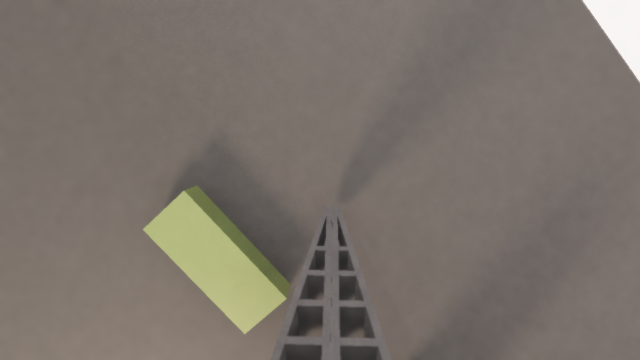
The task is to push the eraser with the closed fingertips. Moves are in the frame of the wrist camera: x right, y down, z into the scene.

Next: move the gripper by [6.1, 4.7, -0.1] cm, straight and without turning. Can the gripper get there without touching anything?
Yes
